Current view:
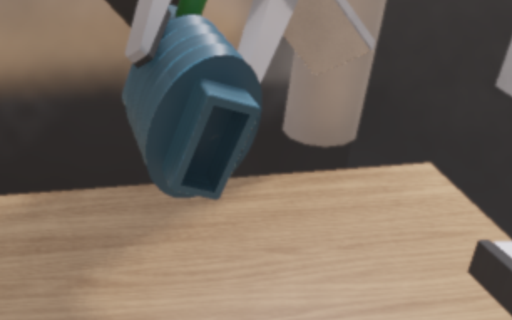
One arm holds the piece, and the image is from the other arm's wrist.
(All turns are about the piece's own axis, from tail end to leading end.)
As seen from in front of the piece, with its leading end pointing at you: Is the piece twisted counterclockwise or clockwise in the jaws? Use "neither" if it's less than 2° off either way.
Counterclockwise
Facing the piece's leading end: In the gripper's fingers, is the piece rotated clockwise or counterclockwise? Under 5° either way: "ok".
Counterclockwise
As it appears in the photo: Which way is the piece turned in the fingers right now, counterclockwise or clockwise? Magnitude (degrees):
Counterclockwise, 29°
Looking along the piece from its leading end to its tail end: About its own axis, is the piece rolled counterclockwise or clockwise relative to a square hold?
Counterclockwise
